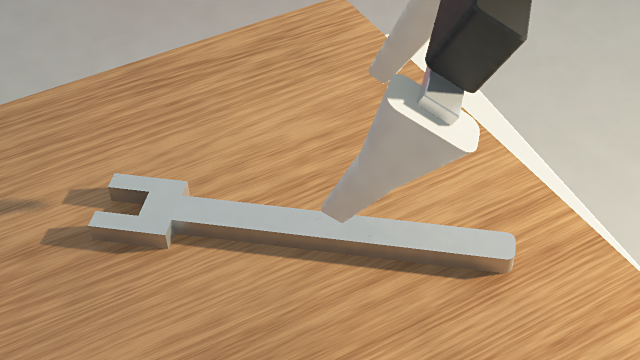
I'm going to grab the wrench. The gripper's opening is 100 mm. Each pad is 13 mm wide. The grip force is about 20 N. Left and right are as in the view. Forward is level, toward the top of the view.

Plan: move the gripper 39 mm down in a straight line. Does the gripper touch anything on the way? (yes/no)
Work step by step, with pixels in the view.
Path of the gripper's tip: (356, 139) to (356, 194)
Height above the table: 81 mm to 41 mm
Nothing is in the way.
Answer: no
